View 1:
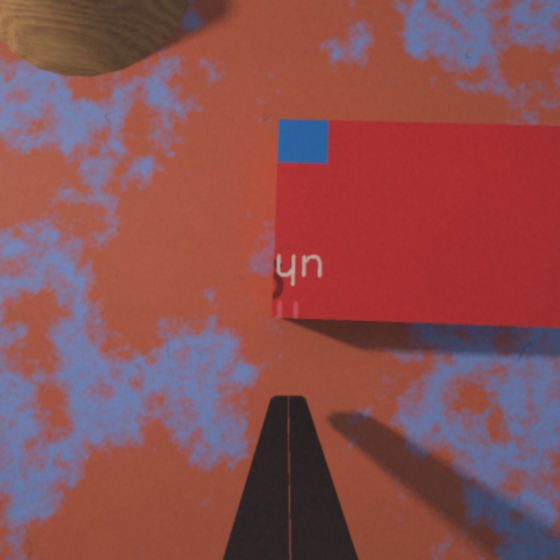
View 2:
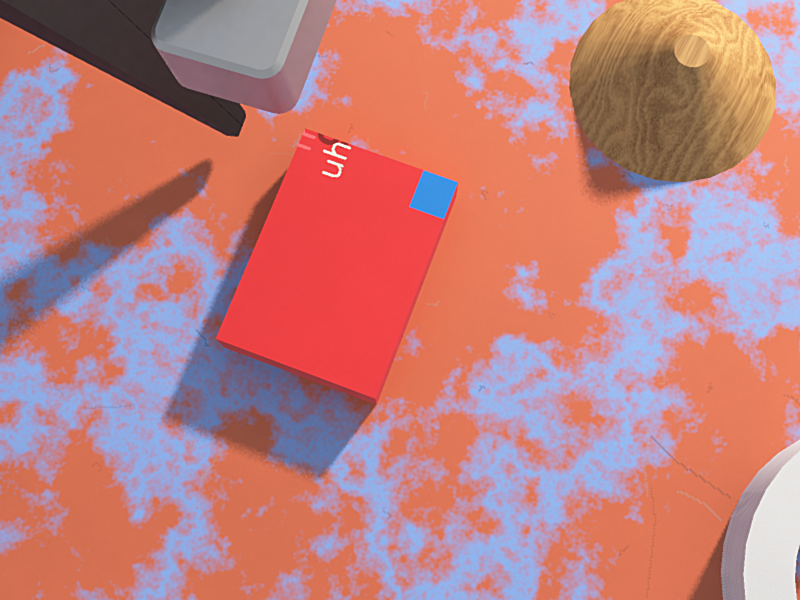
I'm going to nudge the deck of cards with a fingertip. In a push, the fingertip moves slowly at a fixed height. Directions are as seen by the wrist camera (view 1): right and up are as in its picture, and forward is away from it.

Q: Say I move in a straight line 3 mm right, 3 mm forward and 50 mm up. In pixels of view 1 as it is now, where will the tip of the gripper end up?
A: (297, 231)

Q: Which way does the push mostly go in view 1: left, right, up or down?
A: up

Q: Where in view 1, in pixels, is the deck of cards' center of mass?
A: (408, 226)

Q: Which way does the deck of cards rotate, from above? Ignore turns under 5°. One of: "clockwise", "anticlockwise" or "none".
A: clockwise

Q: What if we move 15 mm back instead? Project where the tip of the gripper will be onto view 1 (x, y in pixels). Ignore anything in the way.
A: (289, 419)
